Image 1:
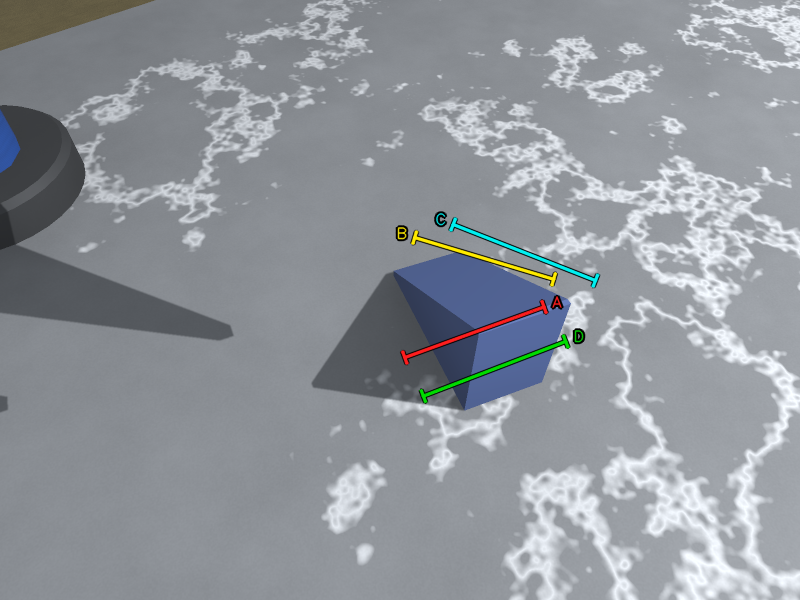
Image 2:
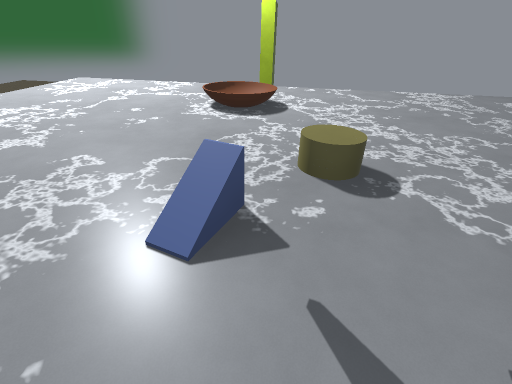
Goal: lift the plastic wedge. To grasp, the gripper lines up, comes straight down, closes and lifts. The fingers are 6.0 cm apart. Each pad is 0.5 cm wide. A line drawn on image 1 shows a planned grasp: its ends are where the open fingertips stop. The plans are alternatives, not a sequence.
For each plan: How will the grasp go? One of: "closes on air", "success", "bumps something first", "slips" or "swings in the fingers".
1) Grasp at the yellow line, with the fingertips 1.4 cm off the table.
slips
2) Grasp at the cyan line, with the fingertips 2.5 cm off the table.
closes on air
